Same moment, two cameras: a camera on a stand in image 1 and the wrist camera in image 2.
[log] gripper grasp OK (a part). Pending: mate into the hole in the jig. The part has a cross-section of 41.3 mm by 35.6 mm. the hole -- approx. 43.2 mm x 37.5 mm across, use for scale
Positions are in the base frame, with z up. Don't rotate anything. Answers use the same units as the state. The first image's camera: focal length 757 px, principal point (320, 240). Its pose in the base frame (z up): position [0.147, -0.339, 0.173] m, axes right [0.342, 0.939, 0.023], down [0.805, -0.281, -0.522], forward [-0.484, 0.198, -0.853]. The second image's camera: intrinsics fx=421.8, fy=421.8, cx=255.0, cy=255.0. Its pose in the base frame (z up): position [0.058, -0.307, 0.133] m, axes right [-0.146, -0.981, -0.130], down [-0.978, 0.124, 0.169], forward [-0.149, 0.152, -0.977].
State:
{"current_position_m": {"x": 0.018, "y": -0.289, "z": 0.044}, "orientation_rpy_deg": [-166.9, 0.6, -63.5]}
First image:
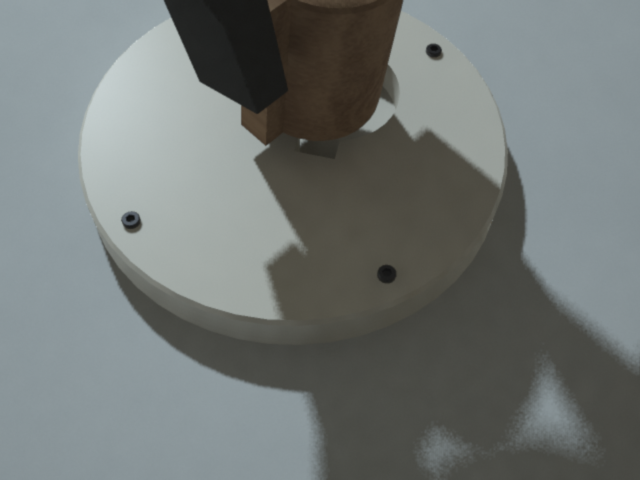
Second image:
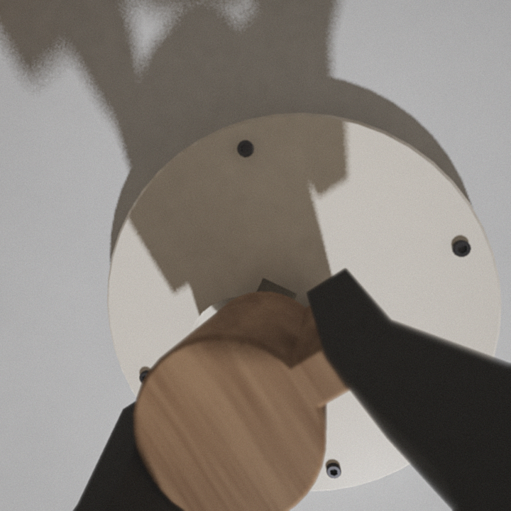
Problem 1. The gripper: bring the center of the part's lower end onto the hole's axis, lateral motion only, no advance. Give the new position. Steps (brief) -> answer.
Now at {"x": 0.018, "y": -0.289, "z": 0.044}
Move by {"x": -0.003, "y": 0.007, "z": 0.000}
x: 0.018 - 0.003 = 0.015
y: -0.289 + 0.007 = -0.282
z: 0.044 + 0.000 = 0.044
Answer: {"x": 0.015, "y": -0.282, "z": 0.044}
